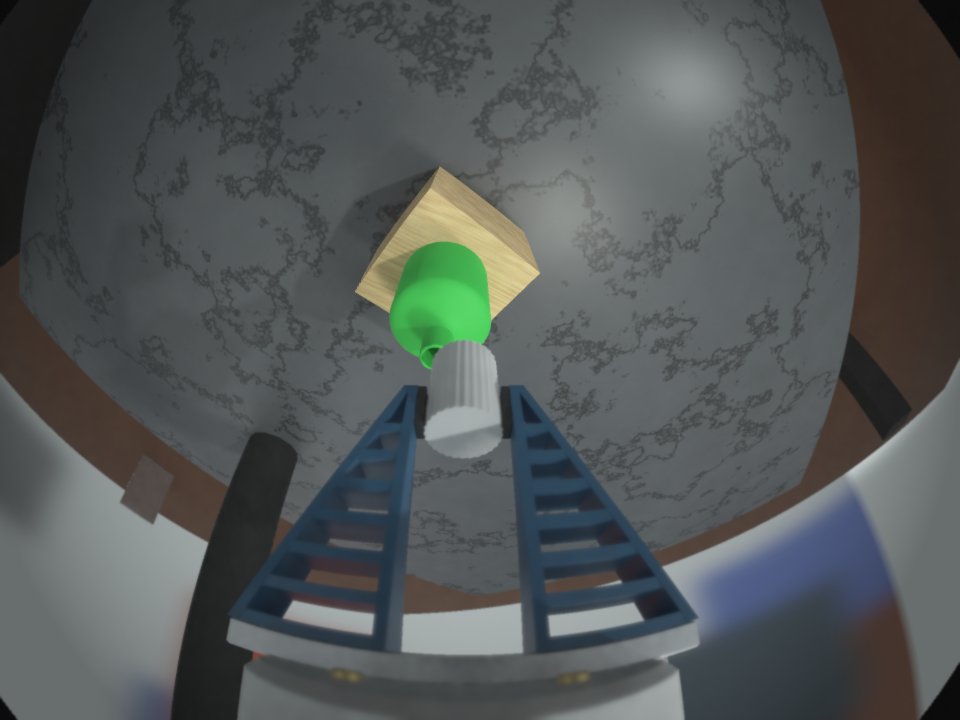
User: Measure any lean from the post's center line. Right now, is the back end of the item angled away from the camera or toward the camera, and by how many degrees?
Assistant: Toward the camera, 4.2 degrees

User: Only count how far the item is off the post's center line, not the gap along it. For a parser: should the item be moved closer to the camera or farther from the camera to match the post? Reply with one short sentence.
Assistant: It should be moved farther from the camera.

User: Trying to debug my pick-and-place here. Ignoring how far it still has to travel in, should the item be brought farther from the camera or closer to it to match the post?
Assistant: Farther

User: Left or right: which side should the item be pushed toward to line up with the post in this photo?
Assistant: left
